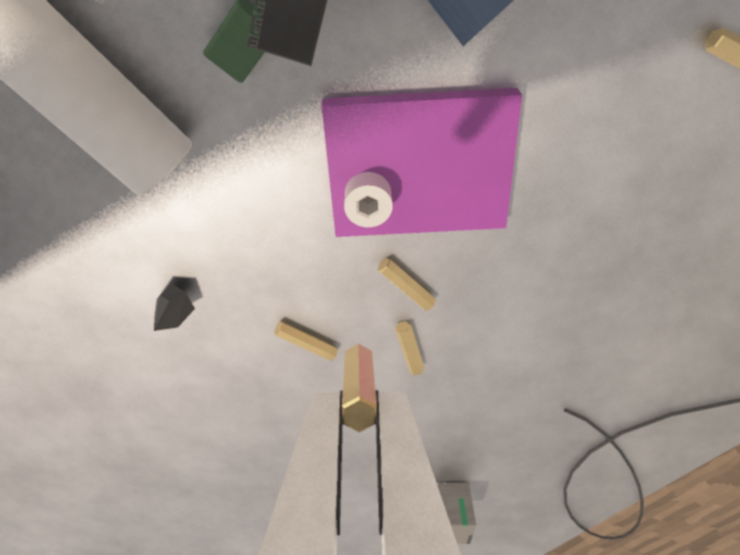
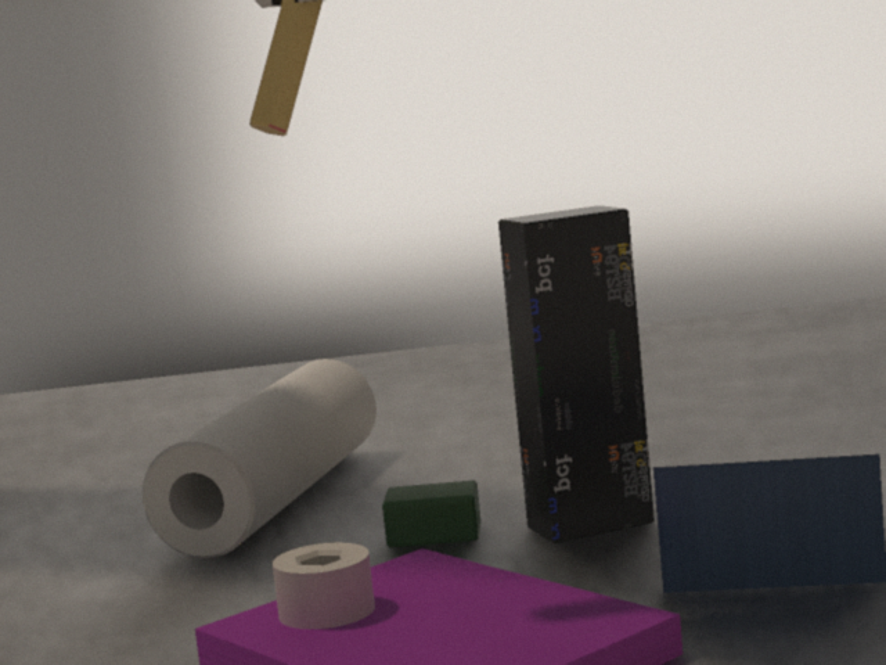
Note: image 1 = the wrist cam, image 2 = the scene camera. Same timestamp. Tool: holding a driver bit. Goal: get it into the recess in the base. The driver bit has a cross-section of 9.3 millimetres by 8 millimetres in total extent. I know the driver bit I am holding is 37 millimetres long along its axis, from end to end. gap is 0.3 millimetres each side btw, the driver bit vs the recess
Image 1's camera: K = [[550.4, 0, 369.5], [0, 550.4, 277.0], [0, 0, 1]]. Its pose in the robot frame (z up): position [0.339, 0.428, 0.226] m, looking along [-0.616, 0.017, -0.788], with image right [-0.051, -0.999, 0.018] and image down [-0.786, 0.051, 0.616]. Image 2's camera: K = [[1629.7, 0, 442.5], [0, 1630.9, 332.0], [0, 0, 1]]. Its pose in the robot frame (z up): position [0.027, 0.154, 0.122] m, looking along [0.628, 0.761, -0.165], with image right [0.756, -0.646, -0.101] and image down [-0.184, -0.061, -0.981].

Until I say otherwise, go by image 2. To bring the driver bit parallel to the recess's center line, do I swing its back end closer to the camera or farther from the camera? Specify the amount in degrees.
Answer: closer, 13 degrees
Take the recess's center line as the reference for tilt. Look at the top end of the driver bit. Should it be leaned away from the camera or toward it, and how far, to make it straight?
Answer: Toward the camera, 13 degrees
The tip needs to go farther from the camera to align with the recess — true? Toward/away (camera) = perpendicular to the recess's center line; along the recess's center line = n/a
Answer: no
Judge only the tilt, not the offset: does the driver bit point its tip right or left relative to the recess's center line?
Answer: left
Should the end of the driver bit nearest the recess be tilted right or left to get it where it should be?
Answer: right
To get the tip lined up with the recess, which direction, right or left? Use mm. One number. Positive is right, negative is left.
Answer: 0.5
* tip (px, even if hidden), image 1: (358, 357)
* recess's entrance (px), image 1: (368, 206)
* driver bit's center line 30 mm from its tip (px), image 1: (359, 402)
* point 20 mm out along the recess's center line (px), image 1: (369, 232)
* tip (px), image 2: (267, 130)
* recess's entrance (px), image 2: (320, 557)
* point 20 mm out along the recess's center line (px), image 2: (309, 466)
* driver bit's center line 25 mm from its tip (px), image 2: (298, 15)
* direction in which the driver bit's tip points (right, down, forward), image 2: [-0.25, 0.96, -0.09]
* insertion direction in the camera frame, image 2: [0.10, 0.98, 0.16]
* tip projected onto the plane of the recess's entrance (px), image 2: (317, 551)
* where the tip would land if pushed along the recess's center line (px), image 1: (358, 202)
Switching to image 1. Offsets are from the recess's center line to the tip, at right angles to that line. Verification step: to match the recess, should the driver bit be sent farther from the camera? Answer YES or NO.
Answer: YES
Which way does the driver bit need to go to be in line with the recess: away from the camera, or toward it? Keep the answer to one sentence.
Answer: It needs to go away from the camera.
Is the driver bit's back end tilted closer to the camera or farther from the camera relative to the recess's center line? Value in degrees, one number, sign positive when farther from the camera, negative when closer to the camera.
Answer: -25
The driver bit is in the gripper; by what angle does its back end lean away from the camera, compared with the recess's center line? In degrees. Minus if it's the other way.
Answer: -25
